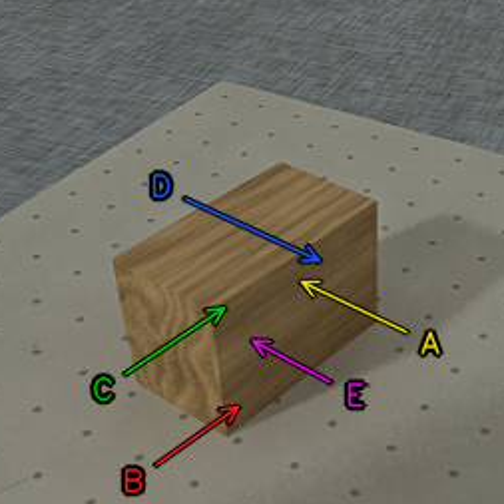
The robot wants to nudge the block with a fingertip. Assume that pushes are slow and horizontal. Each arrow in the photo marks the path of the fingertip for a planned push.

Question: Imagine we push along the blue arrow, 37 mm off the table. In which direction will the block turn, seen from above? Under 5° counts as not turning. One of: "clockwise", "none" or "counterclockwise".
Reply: clockwise
